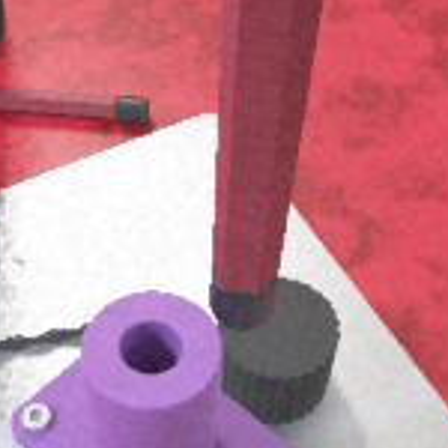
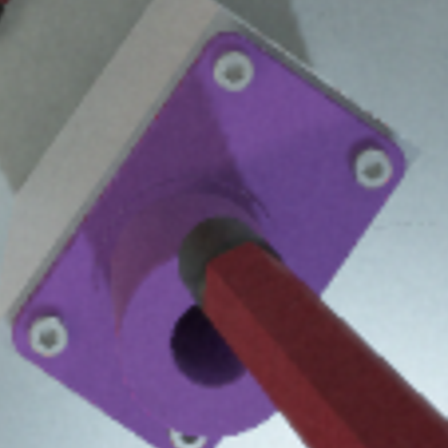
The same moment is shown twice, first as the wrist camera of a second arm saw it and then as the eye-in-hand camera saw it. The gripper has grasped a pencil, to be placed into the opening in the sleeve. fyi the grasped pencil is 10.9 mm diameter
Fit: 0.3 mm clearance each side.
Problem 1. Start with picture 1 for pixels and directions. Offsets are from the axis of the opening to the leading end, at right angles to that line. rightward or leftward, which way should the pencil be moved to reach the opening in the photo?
leftward

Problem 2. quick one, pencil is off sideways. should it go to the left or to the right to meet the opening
to the left

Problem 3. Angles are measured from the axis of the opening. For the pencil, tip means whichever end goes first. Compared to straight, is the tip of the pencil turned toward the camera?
No
